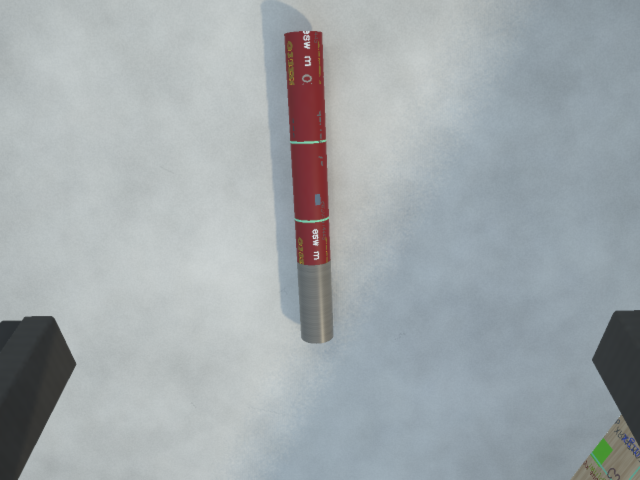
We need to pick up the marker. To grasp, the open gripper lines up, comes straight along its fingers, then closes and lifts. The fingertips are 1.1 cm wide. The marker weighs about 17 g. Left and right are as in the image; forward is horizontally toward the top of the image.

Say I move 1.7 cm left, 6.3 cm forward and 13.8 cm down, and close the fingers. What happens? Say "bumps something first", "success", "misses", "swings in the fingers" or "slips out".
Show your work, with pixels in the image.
Open fingertips: (170, 49) and (409, 44)
Their height above the table: 1.0 cm
Way in: clear.
The fingers overlap it by 0.9 cm from their tips.
Width at the pads: 1.5 cm
Once gripped, the pads press on it about 10° from head-on.
Weight: about 17 g
Center of mass: (310, 198)
The pads can hold that.
Answer: success
